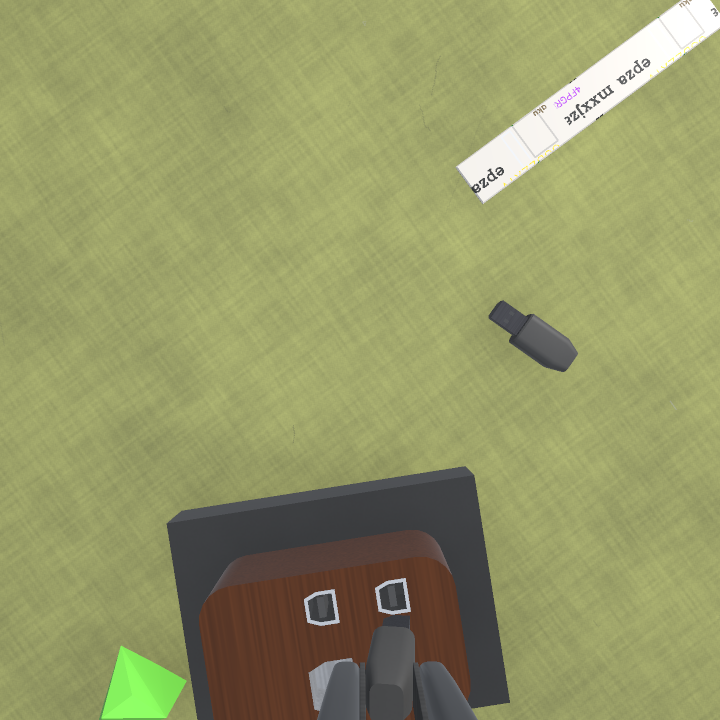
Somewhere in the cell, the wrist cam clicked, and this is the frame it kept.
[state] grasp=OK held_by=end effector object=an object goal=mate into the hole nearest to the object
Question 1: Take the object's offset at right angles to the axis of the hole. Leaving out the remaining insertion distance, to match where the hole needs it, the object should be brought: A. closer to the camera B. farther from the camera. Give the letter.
A
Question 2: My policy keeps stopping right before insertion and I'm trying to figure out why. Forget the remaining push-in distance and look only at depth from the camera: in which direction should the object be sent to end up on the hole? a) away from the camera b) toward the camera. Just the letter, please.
b
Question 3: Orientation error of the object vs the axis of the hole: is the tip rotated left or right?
Right
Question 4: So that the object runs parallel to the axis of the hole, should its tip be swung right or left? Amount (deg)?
Left, 7°
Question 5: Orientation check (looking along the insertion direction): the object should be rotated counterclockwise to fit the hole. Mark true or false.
True
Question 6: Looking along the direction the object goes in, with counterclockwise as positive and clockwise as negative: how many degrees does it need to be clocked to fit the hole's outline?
9°
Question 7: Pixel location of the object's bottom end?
(396, 628)
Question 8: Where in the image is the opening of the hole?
(392, 597)
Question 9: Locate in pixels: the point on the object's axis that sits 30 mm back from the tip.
(388, 691)
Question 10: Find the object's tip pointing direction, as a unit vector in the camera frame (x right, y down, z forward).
[0.13, -0.03, 0.99]
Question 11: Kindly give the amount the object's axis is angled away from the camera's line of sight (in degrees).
26°
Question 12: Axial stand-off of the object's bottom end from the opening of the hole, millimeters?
20.4 mm
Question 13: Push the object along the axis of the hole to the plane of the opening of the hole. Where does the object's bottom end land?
(392, 599)
